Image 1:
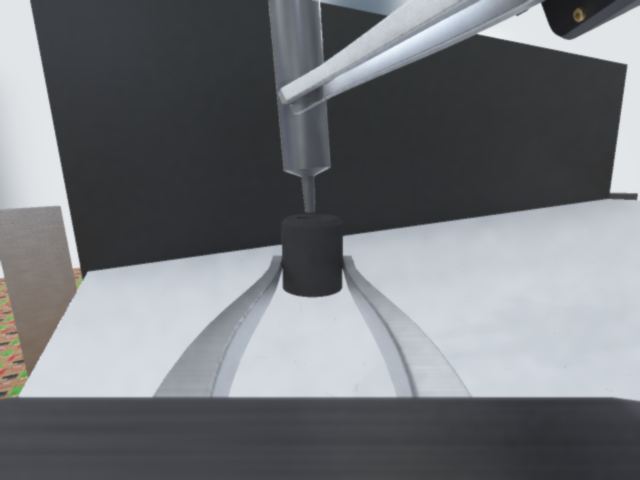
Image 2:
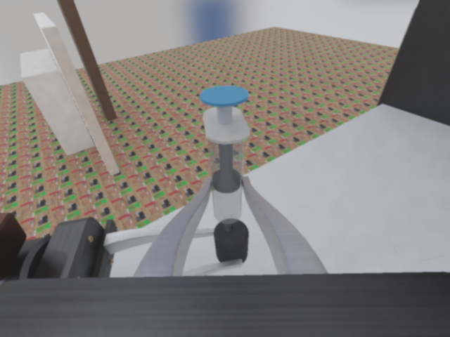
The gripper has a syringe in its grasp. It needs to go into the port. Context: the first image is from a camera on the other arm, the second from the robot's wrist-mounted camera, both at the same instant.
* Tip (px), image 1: x=310, y=212
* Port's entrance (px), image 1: x=302, y=217
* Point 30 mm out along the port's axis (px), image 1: x=302, y=146
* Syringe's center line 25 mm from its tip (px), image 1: x=305, y=152
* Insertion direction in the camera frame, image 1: [0.00, 0.98, 0.21]
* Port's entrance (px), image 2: x=229, y=226
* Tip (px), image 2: x=228, y=228
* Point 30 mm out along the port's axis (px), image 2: x=227, y=202
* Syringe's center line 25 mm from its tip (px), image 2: x=227, y=206
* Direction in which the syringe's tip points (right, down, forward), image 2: [0.04, 0.78, 0.62]
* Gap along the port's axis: 2.6 mm
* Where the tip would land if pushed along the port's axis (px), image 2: x=228, y=230
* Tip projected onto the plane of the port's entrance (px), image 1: x=310, y=218
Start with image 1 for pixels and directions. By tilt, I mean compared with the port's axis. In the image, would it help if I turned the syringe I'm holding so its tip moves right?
No
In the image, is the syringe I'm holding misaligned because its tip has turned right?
Yes
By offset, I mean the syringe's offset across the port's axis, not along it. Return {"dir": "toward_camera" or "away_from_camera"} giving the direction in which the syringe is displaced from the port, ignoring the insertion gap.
{"dir": "toward_camera"}
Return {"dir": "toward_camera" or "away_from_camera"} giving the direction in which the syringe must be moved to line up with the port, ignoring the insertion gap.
{"dir": "away_from_camera"}
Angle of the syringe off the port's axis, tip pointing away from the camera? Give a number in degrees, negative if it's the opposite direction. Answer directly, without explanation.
-1
